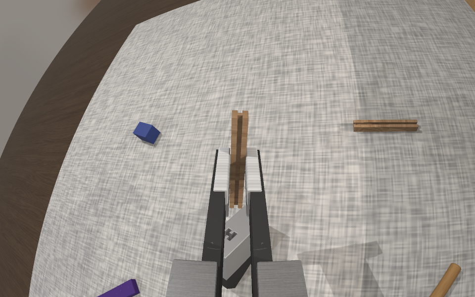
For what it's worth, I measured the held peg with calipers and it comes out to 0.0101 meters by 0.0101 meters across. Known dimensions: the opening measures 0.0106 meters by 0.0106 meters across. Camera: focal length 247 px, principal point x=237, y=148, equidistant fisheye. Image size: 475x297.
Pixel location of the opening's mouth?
x=229, y=234

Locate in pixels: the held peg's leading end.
x=235, y=203

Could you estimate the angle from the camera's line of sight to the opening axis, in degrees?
38

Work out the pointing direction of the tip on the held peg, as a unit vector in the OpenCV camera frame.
[-0.04, 0.82, 0.57]

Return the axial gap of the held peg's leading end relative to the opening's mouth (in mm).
35

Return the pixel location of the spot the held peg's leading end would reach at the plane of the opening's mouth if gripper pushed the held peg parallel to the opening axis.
x=235, y=231

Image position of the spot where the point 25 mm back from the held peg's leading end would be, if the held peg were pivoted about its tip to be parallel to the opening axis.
x=235, y=179

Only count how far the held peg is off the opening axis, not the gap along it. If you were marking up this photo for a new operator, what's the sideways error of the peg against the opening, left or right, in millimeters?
Right, 6 mm

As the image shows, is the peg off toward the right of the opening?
Yes

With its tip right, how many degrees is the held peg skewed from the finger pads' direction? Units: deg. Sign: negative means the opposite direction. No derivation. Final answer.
-2

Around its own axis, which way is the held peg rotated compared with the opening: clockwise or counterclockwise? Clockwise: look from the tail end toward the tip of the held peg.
counterclockwise

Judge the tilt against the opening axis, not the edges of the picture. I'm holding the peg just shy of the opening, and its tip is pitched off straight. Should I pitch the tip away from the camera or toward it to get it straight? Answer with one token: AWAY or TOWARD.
TOWARD

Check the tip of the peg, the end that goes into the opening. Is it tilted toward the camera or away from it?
Away from it

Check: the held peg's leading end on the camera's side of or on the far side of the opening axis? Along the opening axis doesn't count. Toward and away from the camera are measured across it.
far side

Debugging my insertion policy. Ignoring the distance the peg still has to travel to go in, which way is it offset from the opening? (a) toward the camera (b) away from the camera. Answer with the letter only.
b
